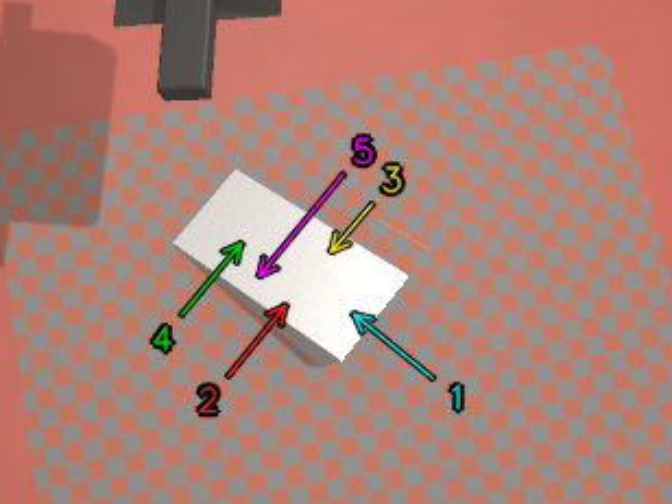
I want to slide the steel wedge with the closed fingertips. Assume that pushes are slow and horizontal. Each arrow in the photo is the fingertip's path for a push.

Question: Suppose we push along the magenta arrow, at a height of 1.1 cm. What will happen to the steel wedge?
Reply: It slides, and turns counterclockwise by about 55° (seen from above).
